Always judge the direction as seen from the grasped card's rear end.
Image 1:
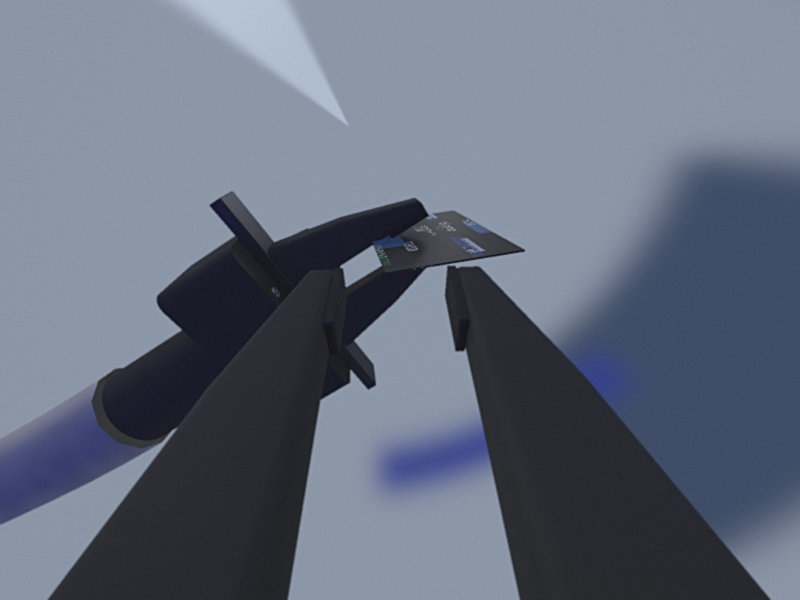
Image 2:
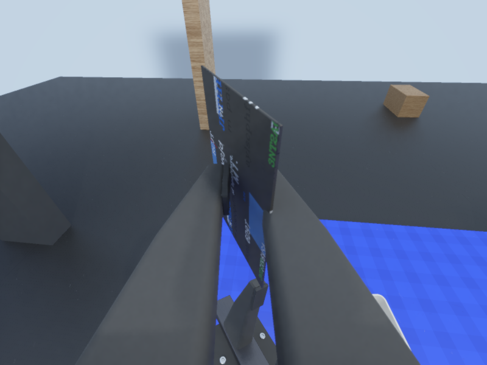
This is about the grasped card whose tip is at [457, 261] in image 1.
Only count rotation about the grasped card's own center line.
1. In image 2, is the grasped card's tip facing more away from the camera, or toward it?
away
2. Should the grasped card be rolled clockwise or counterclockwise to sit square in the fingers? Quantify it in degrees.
clockwise, 25.1°
